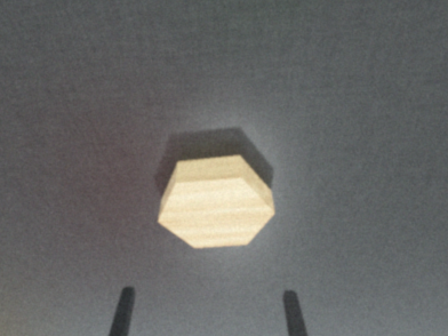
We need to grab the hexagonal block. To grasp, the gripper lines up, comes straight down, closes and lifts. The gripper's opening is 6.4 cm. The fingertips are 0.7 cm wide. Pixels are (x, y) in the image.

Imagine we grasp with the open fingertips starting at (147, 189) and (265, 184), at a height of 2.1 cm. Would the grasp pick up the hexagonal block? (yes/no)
no
